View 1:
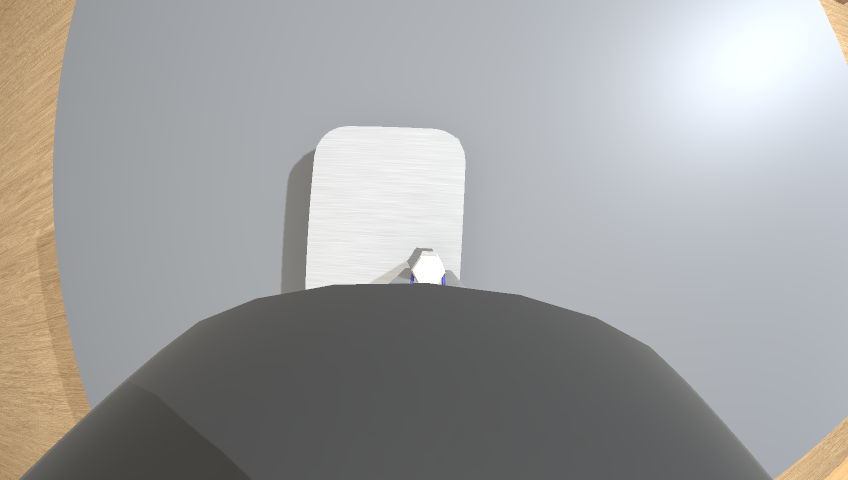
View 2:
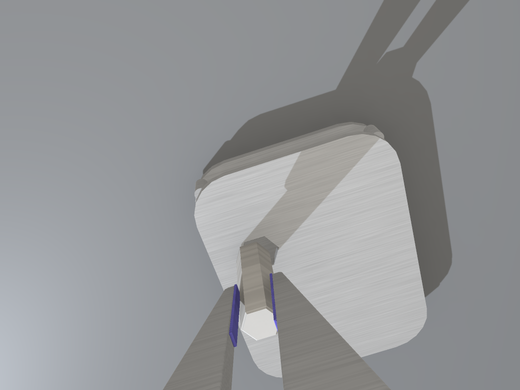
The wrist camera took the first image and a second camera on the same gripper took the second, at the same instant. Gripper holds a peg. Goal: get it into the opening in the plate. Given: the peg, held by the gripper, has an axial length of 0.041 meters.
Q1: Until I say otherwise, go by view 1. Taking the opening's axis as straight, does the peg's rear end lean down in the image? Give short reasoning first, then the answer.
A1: Tip at (428, 263)
30 mm back along its center line: (428, 268)
If it were straight, that would be at (428, 265)
The difference has a component of 3.0 px down in the image
At about 2.46 px/mm, that's 3.0 / 2.46 = 1.2 mm
Its rear end leans asin(1.2 / 30) = 2° that way, so its tip points up in the image
Answer: yes
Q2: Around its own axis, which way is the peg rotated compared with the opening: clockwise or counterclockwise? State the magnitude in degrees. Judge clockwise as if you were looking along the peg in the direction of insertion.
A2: 0°
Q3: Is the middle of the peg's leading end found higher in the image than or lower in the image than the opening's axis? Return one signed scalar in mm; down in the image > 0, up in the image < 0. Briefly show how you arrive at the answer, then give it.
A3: Tip at (428, 263), opening at (423, 262)
Gap along the axis ≈ 0.4 mm
Pushed straight in, it lands at (428, 263)
Its miss has a component of 0.9 px down in the image
Scale that way ≈ 2.06 px/mm
Offset = 0.9 / 2.06 = 0.4 mm
Answer: 0.4
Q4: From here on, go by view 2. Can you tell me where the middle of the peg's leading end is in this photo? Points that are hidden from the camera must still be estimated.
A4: (252, 255)
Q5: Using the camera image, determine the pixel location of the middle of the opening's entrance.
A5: (259, 253)
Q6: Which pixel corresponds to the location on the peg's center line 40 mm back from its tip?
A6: (261, 323)
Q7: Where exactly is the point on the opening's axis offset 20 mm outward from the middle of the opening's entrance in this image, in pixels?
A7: (264, 285)
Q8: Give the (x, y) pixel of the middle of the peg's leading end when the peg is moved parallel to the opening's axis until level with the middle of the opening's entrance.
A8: (252, 255)
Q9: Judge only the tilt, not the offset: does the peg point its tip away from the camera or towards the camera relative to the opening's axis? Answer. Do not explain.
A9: away
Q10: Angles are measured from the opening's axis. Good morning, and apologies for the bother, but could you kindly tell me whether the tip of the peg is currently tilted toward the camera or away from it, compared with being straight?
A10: Away
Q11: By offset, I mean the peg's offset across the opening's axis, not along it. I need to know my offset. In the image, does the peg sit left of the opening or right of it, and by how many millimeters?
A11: Left of it, 2.8 mm
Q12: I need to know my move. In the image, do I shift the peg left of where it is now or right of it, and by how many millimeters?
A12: Right of it, 2.8 mm
